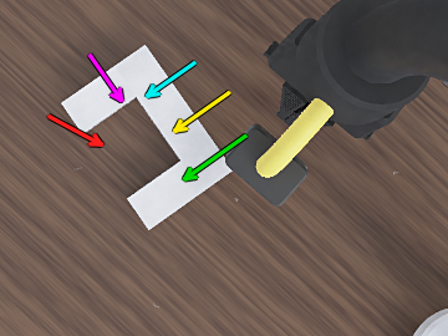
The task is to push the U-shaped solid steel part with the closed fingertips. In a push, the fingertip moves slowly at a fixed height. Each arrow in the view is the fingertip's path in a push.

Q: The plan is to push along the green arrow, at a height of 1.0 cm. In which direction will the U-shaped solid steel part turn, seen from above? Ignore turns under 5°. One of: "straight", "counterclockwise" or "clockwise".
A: clockwise
